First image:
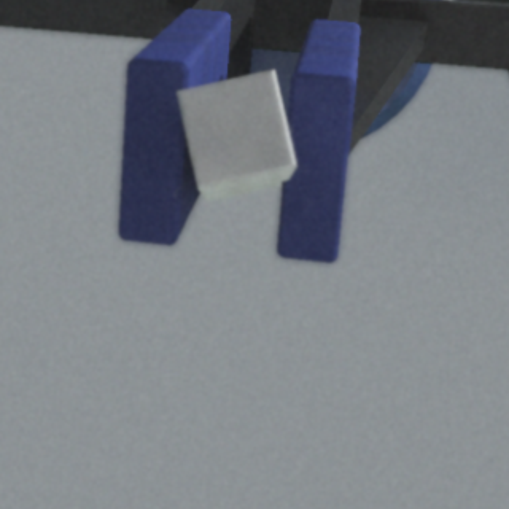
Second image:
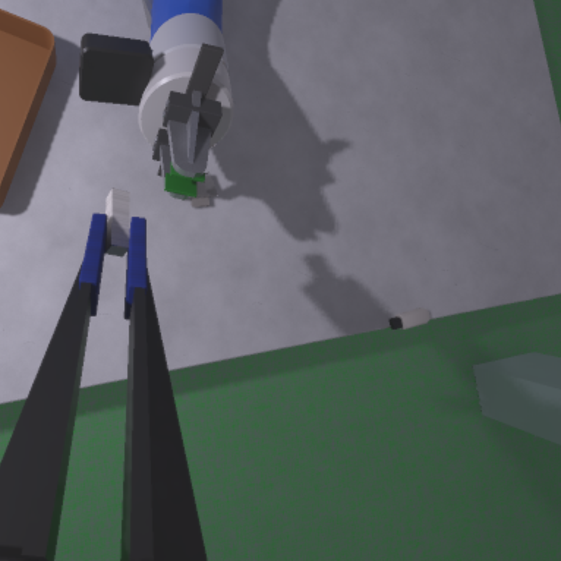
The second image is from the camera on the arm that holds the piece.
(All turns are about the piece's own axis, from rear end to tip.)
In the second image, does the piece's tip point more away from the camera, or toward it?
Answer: away
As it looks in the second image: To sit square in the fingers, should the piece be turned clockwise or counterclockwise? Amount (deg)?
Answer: counterclockwise, 18.6°
